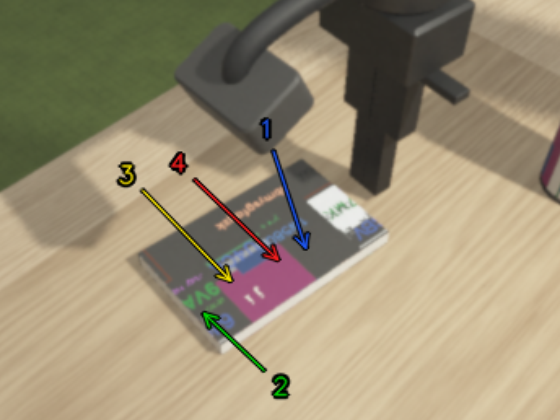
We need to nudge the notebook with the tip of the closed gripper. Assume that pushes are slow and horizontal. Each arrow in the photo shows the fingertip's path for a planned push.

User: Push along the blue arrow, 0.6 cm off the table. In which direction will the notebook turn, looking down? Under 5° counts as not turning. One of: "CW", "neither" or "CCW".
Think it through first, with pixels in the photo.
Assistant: The push goes from (273, 151) to (305, 247).
In the photo, it goes mostly down.
The center of mass is at (265, 247).
The push's line passes right of the center of mass.
Pushing down, right of the center of mass, turns it clockwise.
Answer: CW
